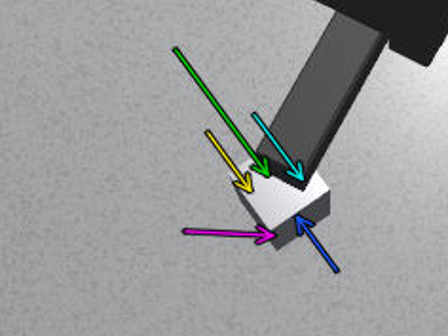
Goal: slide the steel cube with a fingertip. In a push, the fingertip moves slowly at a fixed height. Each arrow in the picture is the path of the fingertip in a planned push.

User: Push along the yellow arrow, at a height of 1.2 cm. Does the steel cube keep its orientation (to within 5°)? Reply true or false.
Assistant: false

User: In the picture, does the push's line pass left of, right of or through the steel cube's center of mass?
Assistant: Left of it

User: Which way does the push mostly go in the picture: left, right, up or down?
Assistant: down

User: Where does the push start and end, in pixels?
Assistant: From (207, 132) to (250, 190)
